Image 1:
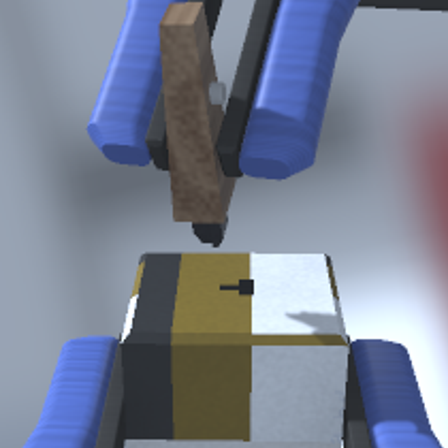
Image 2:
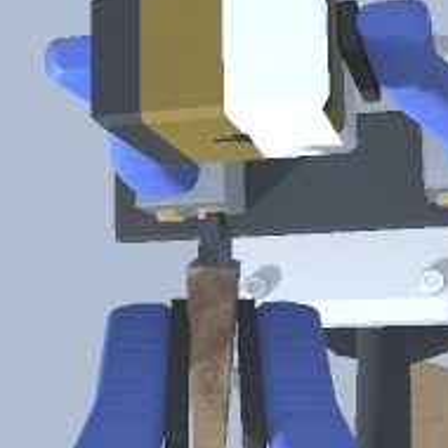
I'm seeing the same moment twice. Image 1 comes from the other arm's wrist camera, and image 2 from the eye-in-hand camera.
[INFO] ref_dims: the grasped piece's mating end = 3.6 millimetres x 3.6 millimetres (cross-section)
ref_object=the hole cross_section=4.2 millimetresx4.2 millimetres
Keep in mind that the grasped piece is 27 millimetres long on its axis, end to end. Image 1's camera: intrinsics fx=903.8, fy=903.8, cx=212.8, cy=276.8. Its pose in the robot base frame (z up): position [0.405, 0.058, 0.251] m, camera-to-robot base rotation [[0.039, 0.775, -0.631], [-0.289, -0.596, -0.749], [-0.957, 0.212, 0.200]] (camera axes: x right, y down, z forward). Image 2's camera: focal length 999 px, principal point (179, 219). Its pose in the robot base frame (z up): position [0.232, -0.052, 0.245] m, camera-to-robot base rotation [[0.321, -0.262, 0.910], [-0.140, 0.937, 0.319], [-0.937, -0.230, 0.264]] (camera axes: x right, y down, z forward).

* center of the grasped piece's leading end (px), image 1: (211, 242)
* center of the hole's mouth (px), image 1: (236, 287)
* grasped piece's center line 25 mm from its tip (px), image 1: (184, 37)
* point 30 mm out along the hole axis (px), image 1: (239, 37)
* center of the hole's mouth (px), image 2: (232, 139)
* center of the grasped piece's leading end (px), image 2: (215, 212)
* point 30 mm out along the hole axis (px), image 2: (237, 413)
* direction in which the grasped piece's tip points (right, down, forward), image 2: [0.02, -1.00, -0.08]
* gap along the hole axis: 8 mm
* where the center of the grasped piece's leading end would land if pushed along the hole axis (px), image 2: (214, 147)
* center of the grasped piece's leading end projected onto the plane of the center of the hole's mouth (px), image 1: (211, 300)

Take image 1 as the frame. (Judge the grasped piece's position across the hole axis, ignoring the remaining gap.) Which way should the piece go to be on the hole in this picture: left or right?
right

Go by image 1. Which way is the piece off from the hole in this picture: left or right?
left

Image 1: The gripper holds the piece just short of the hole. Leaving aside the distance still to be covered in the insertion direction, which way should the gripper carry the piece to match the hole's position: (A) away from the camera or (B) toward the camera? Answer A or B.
A

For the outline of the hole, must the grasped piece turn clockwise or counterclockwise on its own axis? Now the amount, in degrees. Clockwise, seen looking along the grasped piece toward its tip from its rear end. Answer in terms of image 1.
Unclear from this view: probably between 4 deg counterclockwise and 36 deg counterclockwise. A closer look or another angle would help.

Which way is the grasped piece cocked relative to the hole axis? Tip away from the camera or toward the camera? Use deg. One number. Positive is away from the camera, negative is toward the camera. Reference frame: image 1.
13

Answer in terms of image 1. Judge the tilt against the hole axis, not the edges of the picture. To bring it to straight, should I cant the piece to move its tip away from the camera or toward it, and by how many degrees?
Tip toward the camera, 13°

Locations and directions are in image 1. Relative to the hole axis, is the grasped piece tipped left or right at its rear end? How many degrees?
left, 6 deg

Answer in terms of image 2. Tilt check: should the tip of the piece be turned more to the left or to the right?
left

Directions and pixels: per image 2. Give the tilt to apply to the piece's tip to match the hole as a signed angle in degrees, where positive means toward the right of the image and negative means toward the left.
-2°
